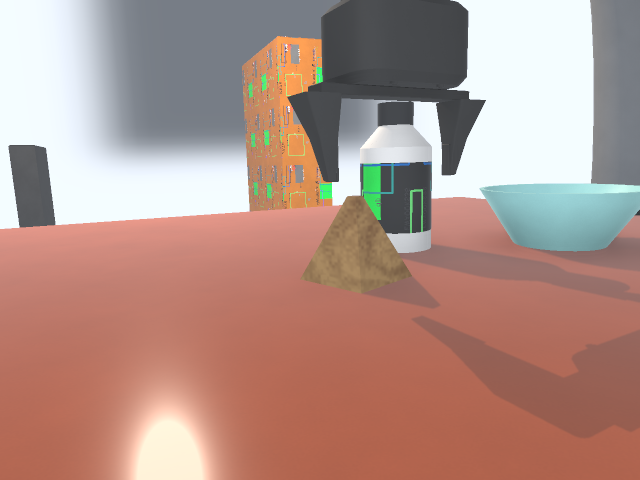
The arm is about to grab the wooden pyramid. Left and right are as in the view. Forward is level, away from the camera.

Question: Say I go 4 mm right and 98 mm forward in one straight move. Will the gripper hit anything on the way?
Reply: Yes.
